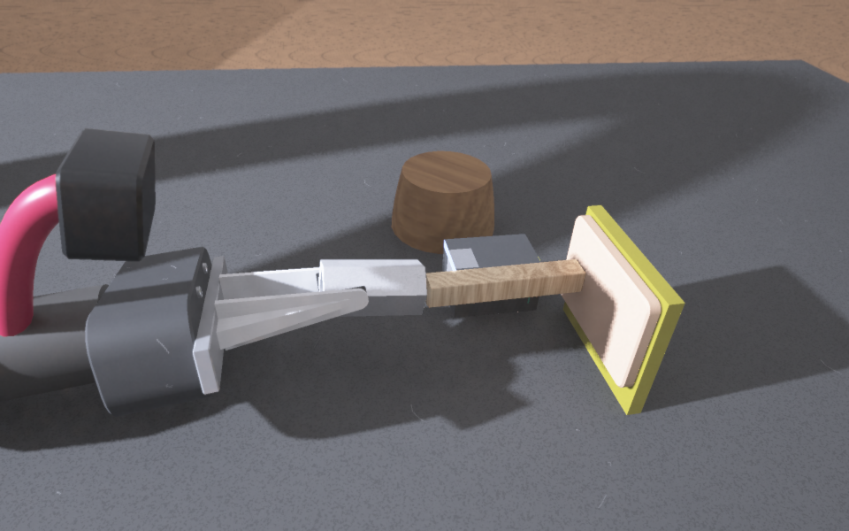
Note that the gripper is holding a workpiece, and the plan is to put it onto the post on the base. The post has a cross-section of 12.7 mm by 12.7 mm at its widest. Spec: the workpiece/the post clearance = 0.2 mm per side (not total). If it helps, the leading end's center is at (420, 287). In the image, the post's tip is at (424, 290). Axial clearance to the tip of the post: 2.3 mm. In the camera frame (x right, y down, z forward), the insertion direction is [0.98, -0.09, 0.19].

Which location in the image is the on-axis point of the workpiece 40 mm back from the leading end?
(339, 287)
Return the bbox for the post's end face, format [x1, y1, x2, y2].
[422, 275, 427, 305]
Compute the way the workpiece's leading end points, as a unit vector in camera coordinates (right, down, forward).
[0.97, -0.01, 0.25]
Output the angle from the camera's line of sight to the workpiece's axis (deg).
75 degrees
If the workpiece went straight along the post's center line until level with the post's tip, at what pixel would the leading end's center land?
(424, 286)
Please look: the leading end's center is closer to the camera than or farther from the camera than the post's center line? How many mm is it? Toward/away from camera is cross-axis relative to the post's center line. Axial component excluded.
Hard to tell from this view: probably between 9.0 mm closer and 2.0 mm farther. A closer look or another angle would help.
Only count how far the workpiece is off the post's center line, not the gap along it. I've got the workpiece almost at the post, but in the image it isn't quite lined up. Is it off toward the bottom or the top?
top
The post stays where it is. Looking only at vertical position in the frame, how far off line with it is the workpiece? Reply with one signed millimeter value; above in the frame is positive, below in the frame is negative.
+2.0 mm
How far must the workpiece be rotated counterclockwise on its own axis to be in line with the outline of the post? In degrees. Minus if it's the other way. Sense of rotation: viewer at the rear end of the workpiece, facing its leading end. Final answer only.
8
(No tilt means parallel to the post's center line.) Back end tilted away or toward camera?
toward
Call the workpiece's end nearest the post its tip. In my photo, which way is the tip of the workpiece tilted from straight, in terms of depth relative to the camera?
Away from the camera
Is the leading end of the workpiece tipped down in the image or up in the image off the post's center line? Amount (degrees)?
down, 5 degrees
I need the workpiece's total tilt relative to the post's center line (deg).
6 degrees
